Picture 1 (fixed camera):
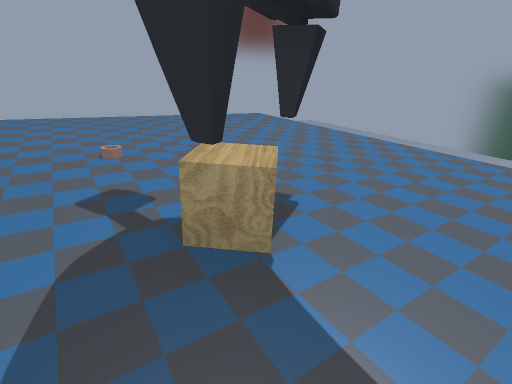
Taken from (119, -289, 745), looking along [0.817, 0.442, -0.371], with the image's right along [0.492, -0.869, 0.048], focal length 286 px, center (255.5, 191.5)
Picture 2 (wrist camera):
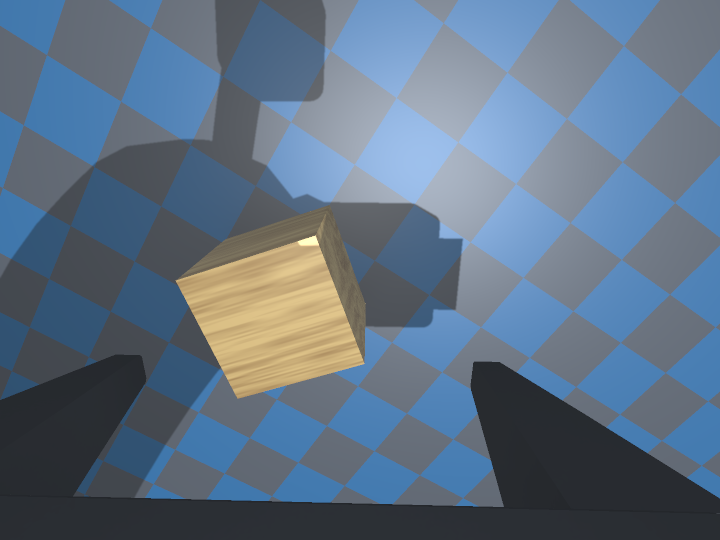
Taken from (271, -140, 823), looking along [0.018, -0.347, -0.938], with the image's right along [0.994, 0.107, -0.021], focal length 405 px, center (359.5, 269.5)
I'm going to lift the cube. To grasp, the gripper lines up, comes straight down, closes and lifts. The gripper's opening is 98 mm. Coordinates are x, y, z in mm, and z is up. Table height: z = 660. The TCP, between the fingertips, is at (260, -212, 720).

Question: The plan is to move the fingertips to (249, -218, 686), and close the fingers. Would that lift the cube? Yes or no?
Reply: Yes
